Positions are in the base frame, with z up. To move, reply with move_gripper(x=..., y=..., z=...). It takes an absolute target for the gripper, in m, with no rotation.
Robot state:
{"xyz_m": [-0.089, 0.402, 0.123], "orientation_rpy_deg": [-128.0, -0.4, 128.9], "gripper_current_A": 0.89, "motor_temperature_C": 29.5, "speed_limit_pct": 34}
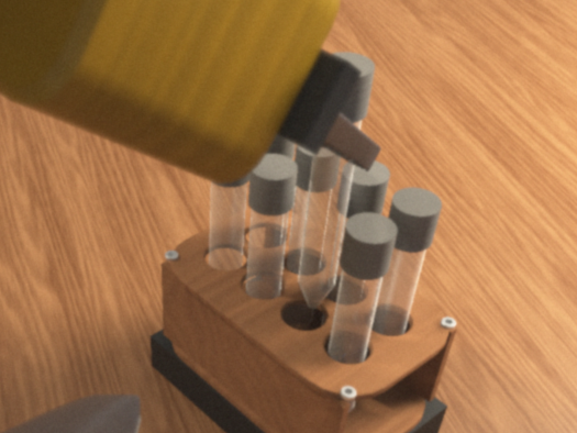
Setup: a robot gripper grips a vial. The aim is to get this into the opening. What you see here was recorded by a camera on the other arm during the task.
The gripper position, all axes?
[-0.089, 0.402, 0.123]
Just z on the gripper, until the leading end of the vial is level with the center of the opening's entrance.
move_gripper(x=-0.089, y=0.402, z=0.122)
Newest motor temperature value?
29.5 C
